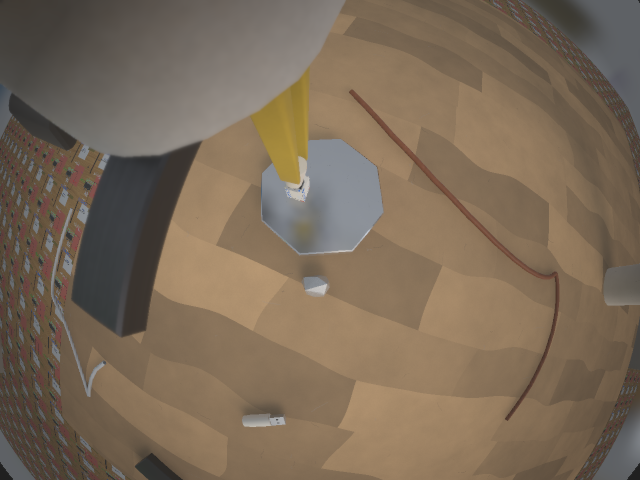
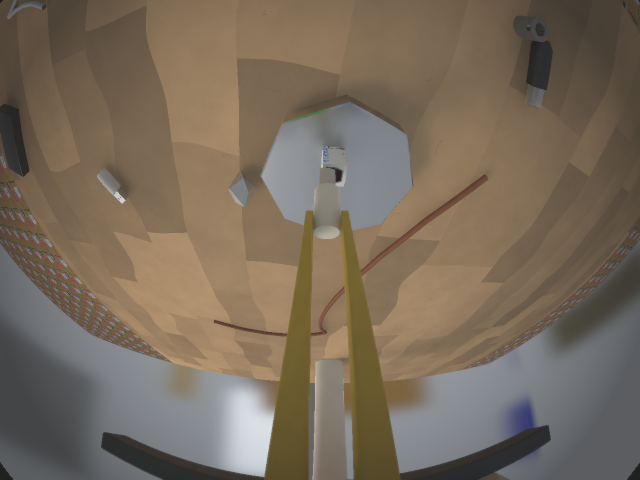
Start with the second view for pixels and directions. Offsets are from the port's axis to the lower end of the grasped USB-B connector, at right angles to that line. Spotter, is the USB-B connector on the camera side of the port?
Yes
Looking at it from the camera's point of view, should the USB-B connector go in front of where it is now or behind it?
behind
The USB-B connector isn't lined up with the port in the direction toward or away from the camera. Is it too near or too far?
Too near
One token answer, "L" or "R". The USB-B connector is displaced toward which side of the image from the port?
L
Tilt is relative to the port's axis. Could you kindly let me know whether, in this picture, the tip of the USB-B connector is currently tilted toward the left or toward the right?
The tip is tilted toward the right.
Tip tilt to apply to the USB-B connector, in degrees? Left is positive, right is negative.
+2°
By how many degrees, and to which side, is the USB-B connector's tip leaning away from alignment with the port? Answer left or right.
2 degrees, right
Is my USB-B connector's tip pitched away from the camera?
No.
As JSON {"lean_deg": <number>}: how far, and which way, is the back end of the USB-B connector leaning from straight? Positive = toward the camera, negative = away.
{"lean_deg": -9}
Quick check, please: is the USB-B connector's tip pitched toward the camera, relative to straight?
Yes
